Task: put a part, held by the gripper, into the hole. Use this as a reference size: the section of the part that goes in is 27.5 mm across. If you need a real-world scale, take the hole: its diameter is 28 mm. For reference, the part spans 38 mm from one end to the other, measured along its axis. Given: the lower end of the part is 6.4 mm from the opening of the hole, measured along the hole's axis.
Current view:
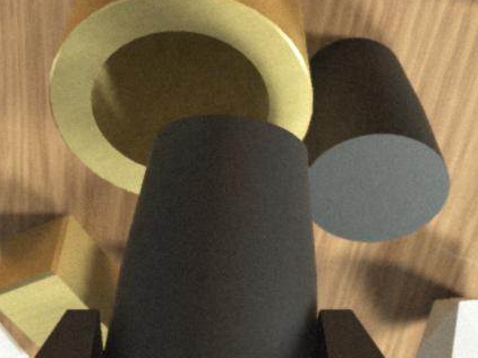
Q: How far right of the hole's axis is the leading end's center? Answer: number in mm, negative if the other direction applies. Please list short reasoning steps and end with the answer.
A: Leading end at x=229, y=150, hole at x=179, y=106
Gap along the axis ≈ 6.4 mm
Pushed straight in, it lands at x=230, y=123
Its miss has a component of 51.0 px right
Scale that way ≈ 6.34 px/mm
Offset = 51.0 / 6.34 = 8.0 mm
Answer: 8.0
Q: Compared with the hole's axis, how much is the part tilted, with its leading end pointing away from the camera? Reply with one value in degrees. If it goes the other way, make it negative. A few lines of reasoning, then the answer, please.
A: If it were straight, the part would be seen about 40° from end-on
It's seen about 65° from end-on
Its rear end leans 65 - 40 = 25° away from the camera, so its leading end points toward the camera
Answer: -25
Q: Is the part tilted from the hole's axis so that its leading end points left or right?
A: Right
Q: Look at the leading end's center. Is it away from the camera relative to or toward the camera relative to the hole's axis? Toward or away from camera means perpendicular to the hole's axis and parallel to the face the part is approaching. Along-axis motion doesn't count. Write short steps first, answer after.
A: Leading end at x=229, y=150, hole at x=179, y=106
Gap along the axis ≈ 6.4 mm
Pushed straight in, it lands at x=230, y=123
Its miss has a component of 14.6 px away from the camera
Scale that way ≈ 5.01 px/mm
Offset = 14.6 / 5.01 = 2.9 mm
Answer: Away
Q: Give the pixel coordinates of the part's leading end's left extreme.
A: x=153, y=142
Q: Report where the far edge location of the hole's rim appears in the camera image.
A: x=178, y=173
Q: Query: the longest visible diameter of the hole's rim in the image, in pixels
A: 178 px
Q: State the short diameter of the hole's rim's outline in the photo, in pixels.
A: 141 px
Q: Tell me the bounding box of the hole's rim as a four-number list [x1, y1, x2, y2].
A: [91, 31, 269, 173]
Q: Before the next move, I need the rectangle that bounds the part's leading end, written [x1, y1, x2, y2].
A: [153, 114, 307, 180]
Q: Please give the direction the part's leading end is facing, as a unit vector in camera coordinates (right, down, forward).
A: [0.10, -0.87, 0.49]
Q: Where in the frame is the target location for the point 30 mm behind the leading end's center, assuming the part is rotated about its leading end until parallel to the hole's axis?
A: x=228, y=310
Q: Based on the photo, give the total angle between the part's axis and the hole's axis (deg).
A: 25°
